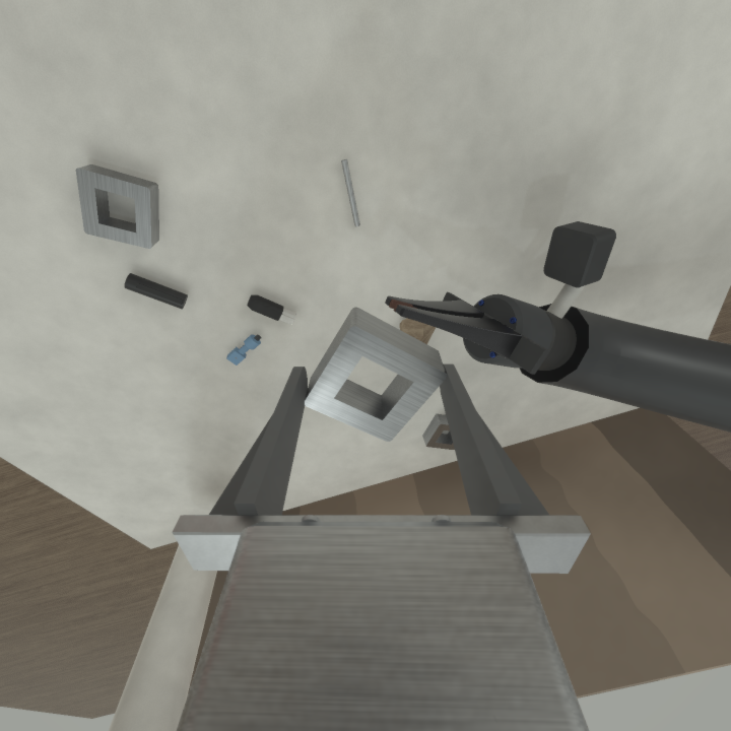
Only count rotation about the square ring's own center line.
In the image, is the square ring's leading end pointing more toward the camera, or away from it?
Away

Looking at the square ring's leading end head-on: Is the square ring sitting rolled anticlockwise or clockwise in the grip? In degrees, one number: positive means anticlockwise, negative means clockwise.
+31.7

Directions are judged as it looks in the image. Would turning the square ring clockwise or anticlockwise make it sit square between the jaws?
Anticlockwise
